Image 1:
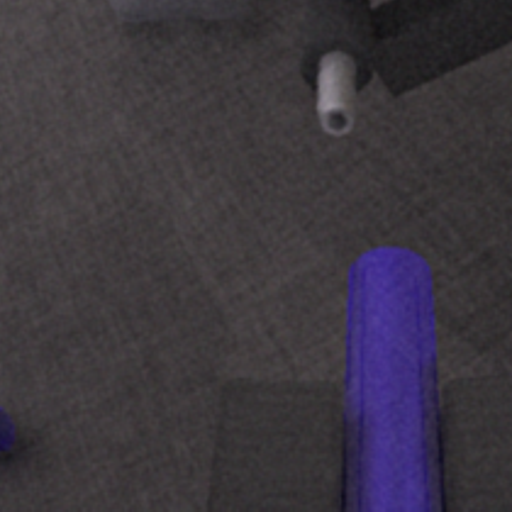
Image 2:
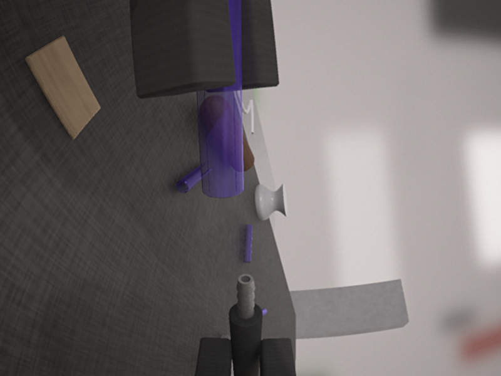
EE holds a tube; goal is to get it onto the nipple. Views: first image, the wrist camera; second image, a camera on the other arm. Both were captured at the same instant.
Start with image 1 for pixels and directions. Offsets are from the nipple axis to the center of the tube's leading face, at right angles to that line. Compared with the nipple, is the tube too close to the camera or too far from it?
Too far
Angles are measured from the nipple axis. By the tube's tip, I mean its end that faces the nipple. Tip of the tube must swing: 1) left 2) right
1
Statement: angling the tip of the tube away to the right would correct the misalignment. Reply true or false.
false
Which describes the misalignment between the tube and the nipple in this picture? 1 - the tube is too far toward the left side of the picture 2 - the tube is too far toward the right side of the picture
2
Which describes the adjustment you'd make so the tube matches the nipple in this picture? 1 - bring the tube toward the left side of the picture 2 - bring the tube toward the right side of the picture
1
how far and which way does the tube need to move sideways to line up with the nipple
5 mm left
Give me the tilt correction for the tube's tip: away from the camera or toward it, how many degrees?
Away from the camera, 3°
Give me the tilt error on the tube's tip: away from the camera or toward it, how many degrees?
Toward the camera, 3°
